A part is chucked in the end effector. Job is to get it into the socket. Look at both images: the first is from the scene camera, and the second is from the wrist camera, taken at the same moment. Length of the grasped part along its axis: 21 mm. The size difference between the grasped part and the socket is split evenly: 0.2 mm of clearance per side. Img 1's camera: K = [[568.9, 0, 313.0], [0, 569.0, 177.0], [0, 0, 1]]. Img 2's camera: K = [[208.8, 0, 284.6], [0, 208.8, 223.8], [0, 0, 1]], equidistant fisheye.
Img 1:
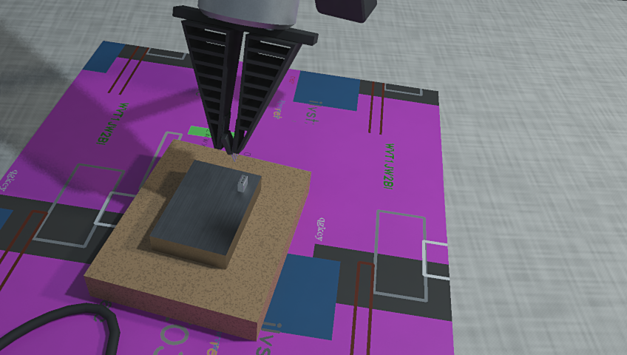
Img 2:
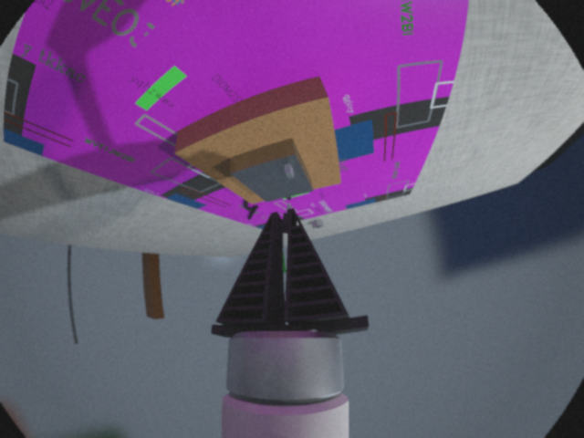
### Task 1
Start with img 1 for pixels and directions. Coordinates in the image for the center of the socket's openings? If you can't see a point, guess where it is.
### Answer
(242, 179)
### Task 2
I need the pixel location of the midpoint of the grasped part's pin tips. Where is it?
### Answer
(236, 158)
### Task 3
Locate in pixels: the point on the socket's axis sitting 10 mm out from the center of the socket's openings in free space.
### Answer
(242, 169)
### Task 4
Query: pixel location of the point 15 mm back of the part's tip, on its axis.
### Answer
(228, 141)
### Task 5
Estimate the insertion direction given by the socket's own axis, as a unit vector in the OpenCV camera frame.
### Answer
[-0.10, 0.71, 0.70]
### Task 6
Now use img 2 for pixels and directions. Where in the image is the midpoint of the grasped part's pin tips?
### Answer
(289, 203)
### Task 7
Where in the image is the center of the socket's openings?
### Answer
(289, 175)
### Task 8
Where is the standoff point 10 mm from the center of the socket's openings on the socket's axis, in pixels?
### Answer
(291, 187)
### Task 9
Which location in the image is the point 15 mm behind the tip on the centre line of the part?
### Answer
(286, 224)
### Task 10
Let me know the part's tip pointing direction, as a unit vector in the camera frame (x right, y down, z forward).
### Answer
[0.16, -0.98, 0.09]
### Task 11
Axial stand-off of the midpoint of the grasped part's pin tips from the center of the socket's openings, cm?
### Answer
2.04 cm
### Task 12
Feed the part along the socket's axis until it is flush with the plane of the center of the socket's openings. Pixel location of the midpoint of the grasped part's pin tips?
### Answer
(285, 178)
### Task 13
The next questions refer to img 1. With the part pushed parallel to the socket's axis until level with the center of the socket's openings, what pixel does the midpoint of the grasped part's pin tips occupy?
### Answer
(236, 180)
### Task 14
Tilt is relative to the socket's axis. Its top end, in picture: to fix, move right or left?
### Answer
right
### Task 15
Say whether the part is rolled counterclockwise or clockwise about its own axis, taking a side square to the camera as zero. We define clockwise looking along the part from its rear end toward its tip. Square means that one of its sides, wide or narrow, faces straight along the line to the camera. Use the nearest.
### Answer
clockwise
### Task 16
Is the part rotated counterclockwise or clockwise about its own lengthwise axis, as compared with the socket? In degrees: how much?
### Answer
Can't tell exactly from this view: probably between 17° clockwise and 21° counterclockwise. A closer look or another angle would help.
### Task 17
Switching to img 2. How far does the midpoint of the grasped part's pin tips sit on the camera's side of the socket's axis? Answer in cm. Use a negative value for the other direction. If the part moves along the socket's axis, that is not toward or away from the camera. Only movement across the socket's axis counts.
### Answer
-0.31
